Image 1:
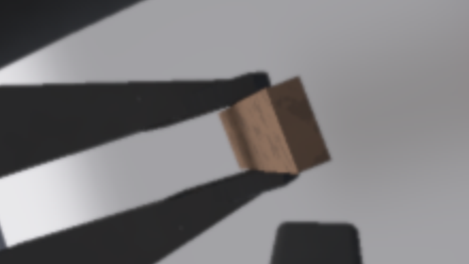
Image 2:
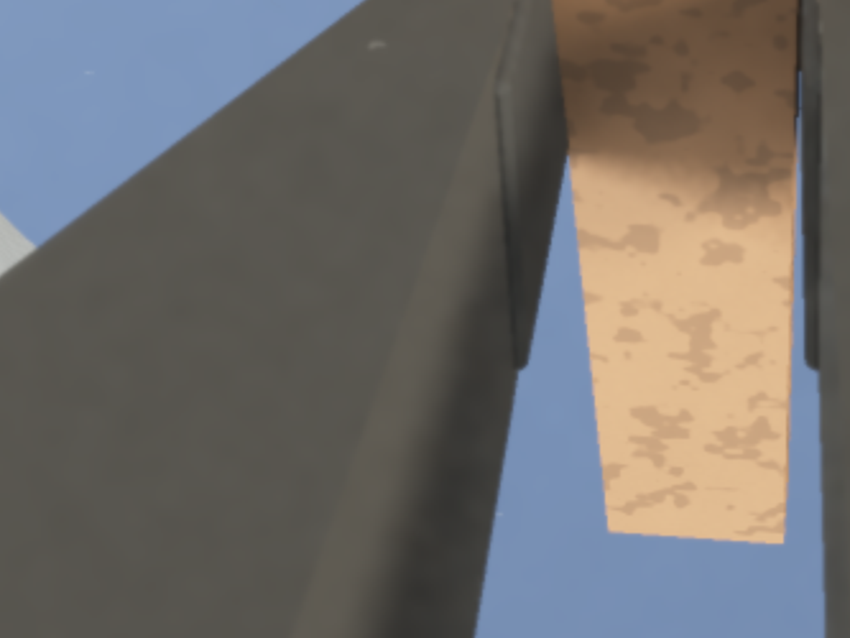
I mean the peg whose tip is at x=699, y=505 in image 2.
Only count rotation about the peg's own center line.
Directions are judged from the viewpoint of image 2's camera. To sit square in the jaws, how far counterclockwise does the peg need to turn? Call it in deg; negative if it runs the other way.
4.1

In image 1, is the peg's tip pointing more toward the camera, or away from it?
toward

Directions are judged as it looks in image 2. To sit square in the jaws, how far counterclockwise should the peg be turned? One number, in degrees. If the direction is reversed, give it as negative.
4.1

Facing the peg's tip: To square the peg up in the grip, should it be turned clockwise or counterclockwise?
clockwise
